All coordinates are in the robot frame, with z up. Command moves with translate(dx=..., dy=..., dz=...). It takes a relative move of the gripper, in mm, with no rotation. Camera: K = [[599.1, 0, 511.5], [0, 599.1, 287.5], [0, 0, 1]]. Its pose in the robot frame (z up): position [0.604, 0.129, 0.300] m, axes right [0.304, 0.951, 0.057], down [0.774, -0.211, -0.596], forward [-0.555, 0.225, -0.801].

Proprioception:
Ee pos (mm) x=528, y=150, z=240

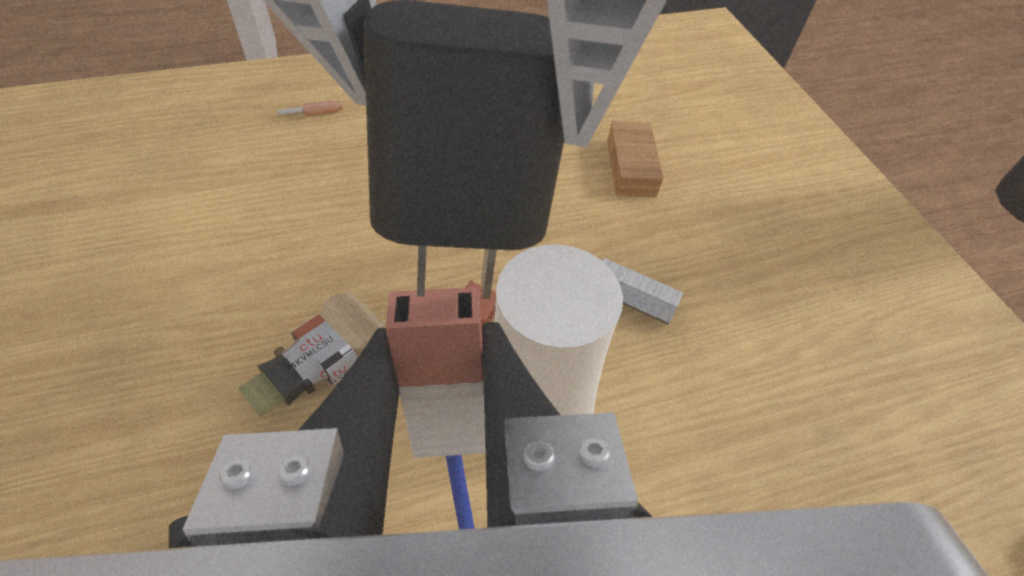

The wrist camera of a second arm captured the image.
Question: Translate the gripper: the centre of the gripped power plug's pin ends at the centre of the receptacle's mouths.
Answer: translate(dx=0, dy=-4, dz=-5)
